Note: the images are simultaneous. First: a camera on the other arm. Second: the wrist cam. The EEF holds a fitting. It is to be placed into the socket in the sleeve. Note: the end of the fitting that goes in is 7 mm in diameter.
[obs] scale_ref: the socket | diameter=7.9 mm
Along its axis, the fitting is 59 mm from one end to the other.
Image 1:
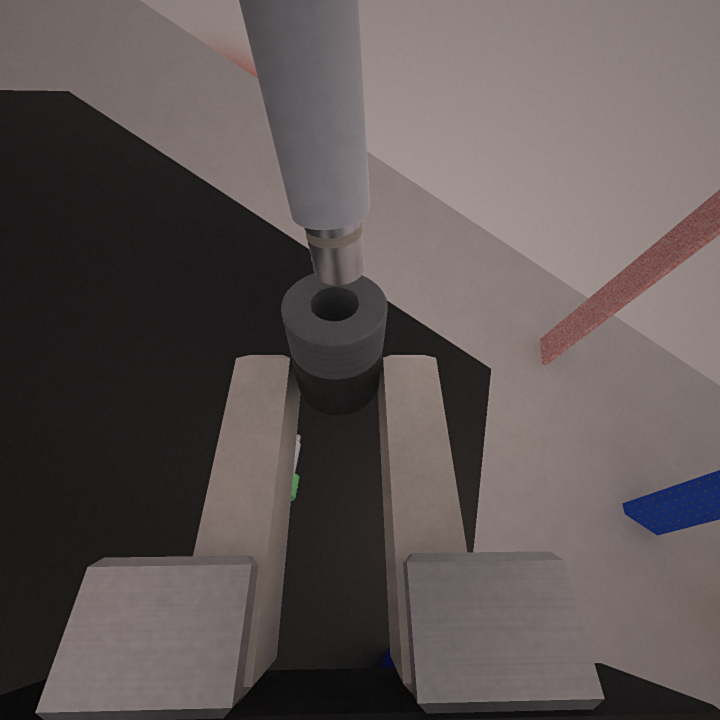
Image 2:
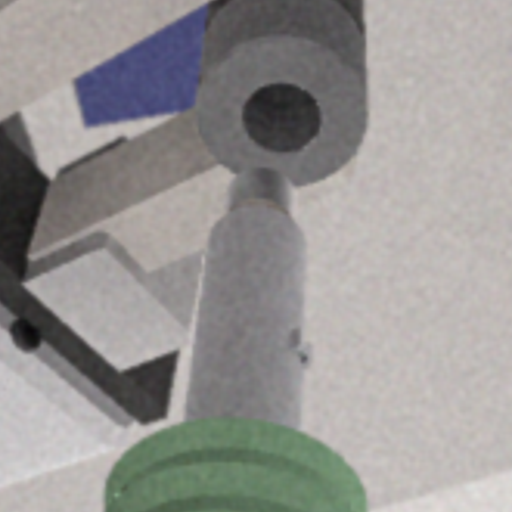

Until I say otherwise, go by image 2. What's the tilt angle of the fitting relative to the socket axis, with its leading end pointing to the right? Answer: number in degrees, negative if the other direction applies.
1
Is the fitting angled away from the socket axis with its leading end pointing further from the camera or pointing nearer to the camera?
Further
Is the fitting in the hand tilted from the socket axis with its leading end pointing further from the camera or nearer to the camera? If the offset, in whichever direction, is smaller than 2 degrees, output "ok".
Further
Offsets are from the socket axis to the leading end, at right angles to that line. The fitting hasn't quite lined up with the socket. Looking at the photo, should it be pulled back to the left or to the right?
It should be pulled back to the right.
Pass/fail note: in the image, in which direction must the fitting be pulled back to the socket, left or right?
Right
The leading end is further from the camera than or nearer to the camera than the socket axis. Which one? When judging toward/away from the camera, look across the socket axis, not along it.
Further
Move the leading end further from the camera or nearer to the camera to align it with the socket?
Nearer
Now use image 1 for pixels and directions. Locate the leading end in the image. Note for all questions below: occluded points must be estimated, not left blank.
(339, 270)
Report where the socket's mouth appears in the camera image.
(334, 302)
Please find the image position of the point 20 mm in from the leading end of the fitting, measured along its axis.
(312, 89)
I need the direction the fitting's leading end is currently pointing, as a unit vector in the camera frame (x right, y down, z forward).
[0.08, 0.65, 0.76]
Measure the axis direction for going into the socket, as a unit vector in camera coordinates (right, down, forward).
[-0.02, 0.61, 0.79]
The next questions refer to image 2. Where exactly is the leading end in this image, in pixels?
(261, 198)
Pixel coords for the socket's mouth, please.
(281, 119)
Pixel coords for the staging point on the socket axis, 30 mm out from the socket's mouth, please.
(272, 337)
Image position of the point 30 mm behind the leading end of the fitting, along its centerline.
(244, 410)
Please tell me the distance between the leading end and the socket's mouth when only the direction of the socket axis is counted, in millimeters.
9.0 mm
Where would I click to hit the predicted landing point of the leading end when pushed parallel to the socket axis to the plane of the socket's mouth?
(264, 140)
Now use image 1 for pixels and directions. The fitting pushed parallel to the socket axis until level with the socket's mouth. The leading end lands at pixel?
(341, 315)
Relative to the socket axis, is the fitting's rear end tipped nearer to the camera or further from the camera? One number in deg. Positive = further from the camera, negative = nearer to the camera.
4
